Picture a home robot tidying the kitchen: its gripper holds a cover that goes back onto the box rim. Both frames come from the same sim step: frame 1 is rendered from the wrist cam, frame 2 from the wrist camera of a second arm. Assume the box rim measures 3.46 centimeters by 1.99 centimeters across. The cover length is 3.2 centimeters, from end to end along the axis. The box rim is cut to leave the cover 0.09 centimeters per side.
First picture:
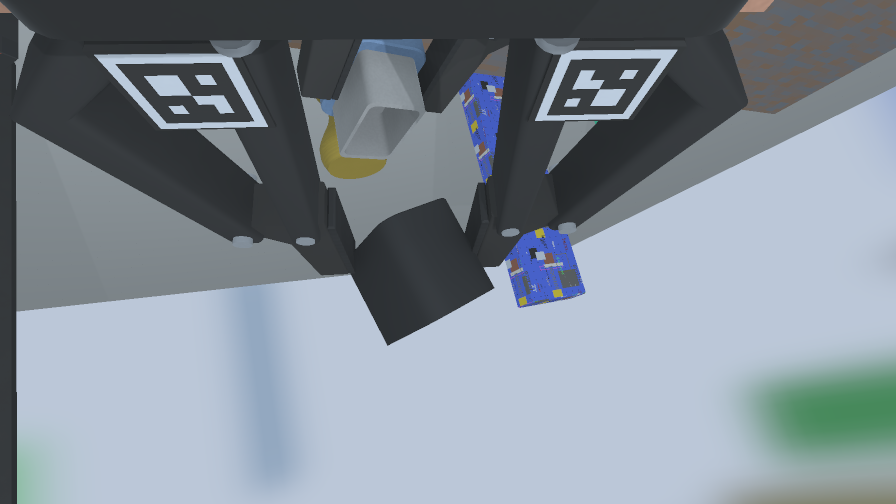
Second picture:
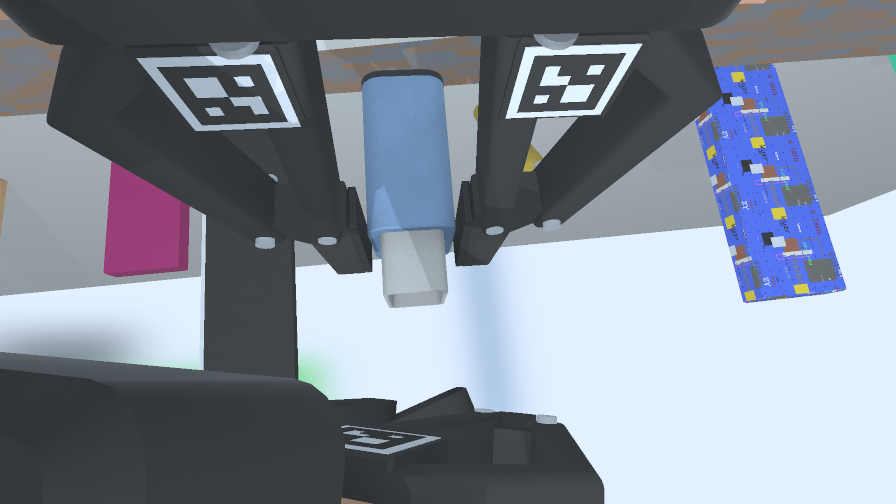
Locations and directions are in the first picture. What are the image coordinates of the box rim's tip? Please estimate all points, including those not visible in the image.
(380, 133)
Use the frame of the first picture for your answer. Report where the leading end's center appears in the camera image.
(392, 231)
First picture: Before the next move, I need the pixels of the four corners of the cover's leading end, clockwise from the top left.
(382, 218), (451, 193), (400, 241), (339, 266)
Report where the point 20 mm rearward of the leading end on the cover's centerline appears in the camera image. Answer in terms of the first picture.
(421, 285)
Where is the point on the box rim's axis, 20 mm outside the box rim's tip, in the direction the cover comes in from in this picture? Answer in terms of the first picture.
(390, 187)
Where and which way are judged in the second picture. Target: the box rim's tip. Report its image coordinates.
(416, 299)
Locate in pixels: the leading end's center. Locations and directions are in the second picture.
(424, 403)
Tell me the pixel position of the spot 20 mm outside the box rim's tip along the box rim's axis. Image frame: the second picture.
(420, 361)
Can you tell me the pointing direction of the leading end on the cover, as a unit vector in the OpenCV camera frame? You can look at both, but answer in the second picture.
[-0.39, -0.89, 0.23]
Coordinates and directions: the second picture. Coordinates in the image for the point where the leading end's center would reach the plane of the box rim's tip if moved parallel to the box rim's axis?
(418, 302)
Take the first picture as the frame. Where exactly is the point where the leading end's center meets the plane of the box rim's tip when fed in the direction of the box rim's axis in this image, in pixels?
(376, 142)
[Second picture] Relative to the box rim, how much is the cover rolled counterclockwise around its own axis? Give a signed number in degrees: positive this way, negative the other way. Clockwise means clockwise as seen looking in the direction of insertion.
-1
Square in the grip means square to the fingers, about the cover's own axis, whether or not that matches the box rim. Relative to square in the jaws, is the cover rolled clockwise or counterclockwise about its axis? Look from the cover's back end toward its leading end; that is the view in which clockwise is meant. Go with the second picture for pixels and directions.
clockwise
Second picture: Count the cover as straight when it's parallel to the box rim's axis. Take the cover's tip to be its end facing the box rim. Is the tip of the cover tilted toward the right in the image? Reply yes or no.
no
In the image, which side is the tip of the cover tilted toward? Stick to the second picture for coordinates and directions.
Left
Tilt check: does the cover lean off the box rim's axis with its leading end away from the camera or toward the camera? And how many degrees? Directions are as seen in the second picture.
1° away
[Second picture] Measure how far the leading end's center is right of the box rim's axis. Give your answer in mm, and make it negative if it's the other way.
+0.5
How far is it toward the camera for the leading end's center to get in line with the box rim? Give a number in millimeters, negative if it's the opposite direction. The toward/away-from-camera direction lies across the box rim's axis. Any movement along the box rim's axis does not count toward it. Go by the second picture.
+5.6
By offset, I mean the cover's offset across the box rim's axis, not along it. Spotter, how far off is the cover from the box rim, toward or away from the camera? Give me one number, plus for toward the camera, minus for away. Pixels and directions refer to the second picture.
-5.6 mm
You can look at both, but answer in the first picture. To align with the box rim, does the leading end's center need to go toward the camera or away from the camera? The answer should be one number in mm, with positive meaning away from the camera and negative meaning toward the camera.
-5.3
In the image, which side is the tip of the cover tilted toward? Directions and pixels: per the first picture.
Left
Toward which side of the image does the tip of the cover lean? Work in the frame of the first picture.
Left
